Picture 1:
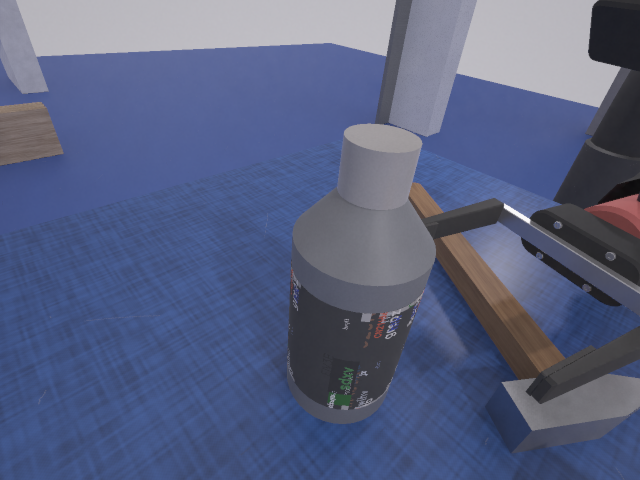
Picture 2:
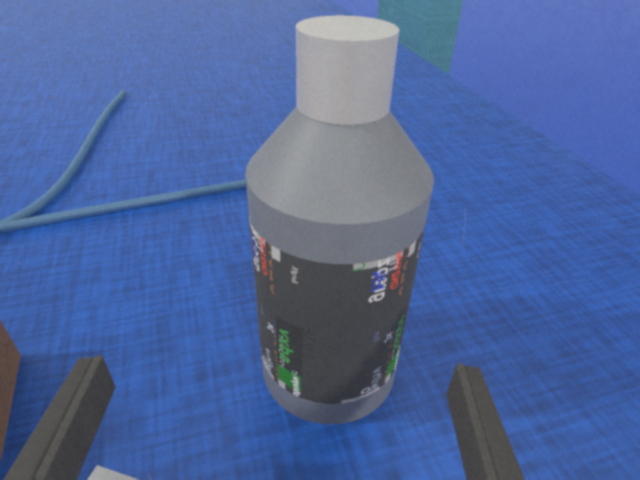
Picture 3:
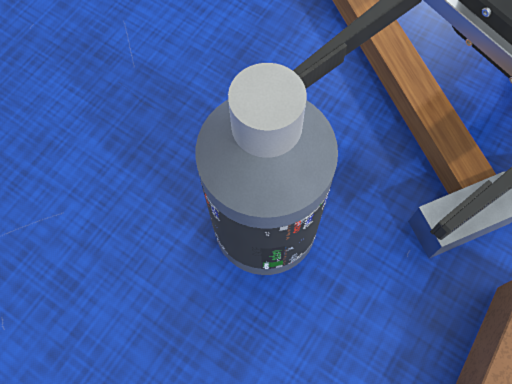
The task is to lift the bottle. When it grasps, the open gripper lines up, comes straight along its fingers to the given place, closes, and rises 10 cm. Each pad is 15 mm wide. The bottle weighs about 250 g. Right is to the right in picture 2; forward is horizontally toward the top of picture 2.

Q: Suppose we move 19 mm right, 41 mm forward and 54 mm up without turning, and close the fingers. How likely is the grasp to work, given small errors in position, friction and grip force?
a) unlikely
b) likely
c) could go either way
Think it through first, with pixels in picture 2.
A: Open fingertips: (177, 144) and (517, 153)
Their height above the table: 114 mm
Way in: clear.
The fingers overlap it by 18 mm from their tips.
They meet a corner or a slope.
That's too steep for friction to hold.
Answer: a

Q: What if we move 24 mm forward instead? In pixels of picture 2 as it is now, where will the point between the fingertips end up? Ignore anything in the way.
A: (285, 315)

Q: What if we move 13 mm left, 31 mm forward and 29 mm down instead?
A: (254, 350)

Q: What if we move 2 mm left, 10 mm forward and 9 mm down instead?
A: (279, 364)

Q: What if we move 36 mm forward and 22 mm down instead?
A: (288, 331)

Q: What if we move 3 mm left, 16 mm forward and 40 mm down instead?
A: (278, 402)

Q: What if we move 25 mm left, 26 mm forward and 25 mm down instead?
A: (222, 356)

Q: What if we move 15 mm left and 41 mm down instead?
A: (241, 444)

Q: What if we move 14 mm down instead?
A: (282, 401)
